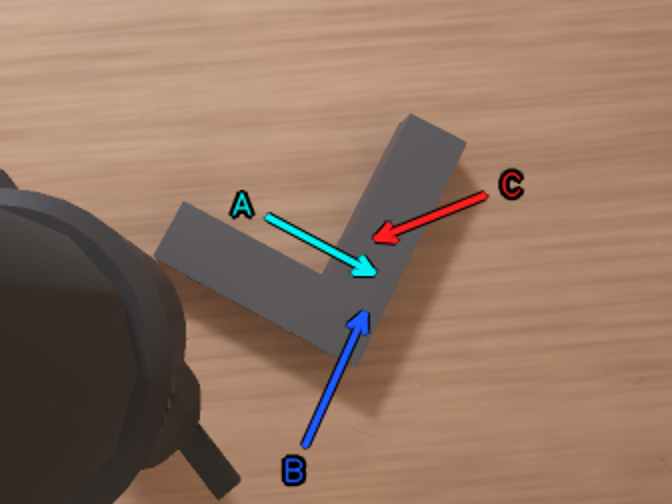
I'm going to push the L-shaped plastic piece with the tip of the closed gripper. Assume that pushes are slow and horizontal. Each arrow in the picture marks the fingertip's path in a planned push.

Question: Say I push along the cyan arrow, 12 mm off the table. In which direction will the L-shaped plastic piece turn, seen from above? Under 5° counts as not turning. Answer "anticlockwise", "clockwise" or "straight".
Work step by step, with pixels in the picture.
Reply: The push goes from (268, 217) to (372, 272).
In the picture, it goes mostly right.
The center of mass is at (324, 250).
The push's line passes through the center of mass.
Pushing right, through the center of mass, slides it with almost no turn.
Answer: straight
